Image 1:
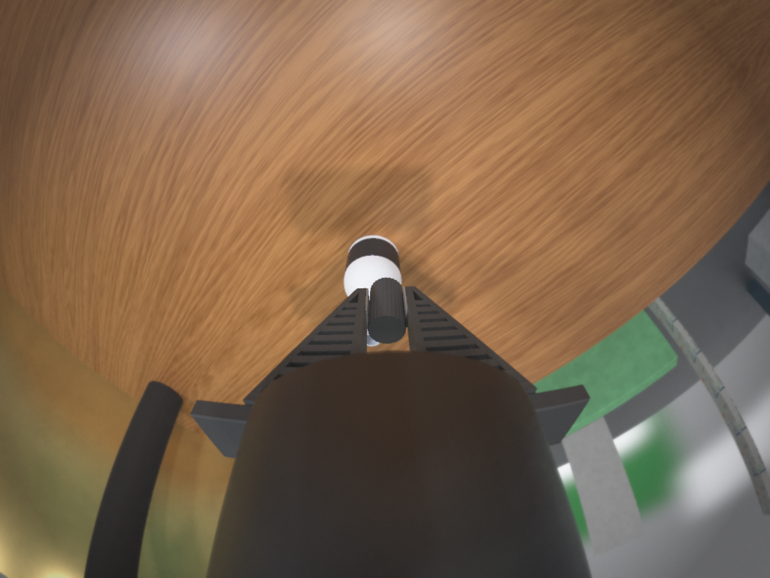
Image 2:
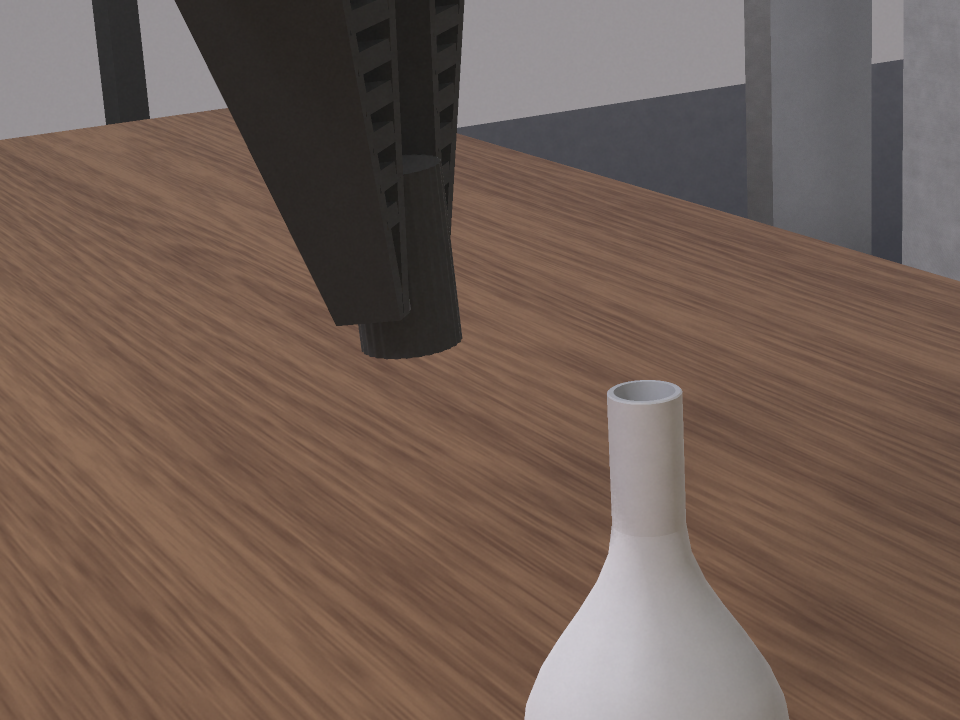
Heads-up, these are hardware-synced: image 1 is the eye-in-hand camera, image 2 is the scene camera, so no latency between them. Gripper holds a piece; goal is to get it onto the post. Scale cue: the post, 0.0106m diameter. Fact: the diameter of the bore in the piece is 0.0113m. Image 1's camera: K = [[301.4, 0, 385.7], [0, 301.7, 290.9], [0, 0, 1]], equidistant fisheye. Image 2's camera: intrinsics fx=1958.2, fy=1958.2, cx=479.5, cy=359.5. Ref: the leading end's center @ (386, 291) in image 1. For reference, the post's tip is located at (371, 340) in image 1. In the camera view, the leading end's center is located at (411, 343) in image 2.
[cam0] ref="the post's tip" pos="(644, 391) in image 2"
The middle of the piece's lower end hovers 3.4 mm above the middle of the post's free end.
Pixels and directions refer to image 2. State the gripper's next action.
Tilt the piece's tail end 3.0° right, pivoting on its leading end. Move the piece 33 mm right and 18 mm to the near side. Then slide it straight on.
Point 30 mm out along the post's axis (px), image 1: (370, 384)
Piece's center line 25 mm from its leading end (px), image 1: (386, 327)
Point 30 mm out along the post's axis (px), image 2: (637, 180)
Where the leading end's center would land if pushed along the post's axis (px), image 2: (413, 365)
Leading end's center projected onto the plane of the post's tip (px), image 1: (386, 286)
